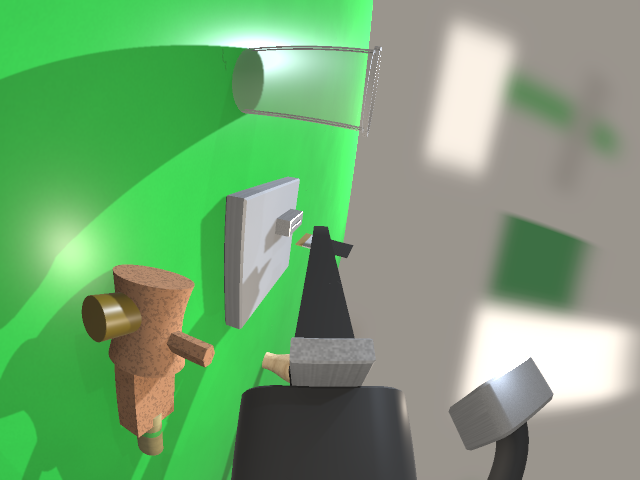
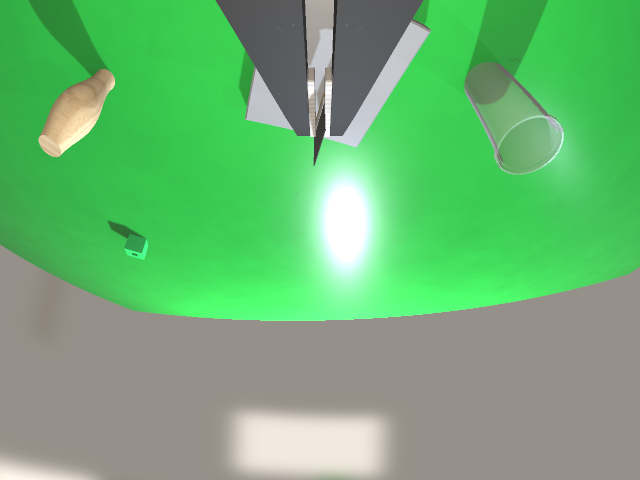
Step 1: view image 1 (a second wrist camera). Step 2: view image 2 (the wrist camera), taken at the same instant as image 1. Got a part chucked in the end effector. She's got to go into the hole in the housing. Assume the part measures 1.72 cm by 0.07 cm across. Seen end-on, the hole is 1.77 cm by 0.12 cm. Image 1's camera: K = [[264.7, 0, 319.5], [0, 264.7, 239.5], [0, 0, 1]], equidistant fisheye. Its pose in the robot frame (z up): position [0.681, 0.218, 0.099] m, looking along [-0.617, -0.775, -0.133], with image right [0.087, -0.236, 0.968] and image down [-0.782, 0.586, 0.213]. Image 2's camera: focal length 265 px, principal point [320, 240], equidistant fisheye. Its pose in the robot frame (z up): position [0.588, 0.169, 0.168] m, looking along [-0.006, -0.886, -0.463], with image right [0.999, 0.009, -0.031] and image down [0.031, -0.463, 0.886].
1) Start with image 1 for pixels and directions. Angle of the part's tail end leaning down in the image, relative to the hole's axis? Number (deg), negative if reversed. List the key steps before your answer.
Tip at [301, 238]
30 mm back along its center line: [350, 251]
If it were straight, that would be at [351, 249]
The difference has a component of 1.7 px down in the image
At about 1.75 px/mm, that's 1.7 / 1.75 = 1.0 mm
Its tail end leans asin(1.0 / 30) = 2° that way, so its tip points up in the image
Final answer: +2
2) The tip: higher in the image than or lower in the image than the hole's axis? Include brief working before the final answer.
Tip at [301, 238], hole at [296, 223]
Gap along the axis ≈ 3.8 mm
Pushed straight in, it lands at [294, 237]
Its miss has a component of 14.1 px down in the image
Scale that way ≈ 1.71 px/mm
Offset = 14.1 / 1.71 = 8.2 mm
Final answer: Lower
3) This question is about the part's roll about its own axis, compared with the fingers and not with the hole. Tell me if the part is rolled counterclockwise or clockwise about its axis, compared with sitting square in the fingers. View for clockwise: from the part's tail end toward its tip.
Clockwise
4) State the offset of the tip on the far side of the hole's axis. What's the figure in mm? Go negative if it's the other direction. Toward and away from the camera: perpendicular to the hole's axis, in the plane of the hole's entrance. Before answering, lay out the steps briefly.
Image 1: tip at [301, 238], hole at [296, 223]
Image 2: tip at [319, 109], hole at [337, 110]
Let g be the gap along the axis, d the offset away from image 1's camera, and s the offset downward in image 1
s ≈ 8.3 mm
In image 1 it looks 4.2 mm out along the axis: 0.97 g + 0.23 d - 0.01 s = 4.2
In image 2 it looks -8.0 mm across the axis (right is positive): -0.67 d - 0.74 s = -8.0
Solving: g = 3.8 mm, d = 2.8 mm
Final answer: +2.8
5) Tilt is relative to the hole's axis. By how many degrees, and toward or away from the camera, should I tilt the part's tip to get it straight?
5 degrees, toward the camera.
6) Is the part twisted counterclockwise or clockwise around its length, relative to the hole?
Counterclockwise
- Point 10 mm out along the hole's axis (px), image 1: [313, 226]
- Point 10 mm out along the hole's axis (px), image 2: [337, 123]
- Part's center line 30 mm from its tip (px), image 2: [319, 148]
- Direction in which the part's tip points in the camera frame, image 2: [0.00, -0.84, 0.54]
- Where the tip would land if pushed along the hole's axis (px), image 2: [319, 105]
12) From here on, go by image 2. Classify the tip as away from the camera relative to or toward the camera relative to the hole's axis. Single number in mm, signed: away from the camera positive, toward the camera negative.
-3.0
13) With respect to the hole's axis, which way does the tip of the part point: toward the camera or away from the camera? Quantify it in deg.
Away, 5°
